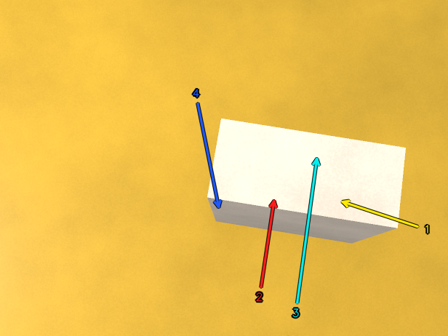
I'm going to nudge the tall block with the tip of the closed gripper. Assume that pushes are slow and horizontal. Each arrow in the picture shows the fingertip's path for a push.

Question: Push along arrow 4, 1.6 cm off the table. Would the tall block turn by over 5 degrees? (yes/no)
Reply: yes
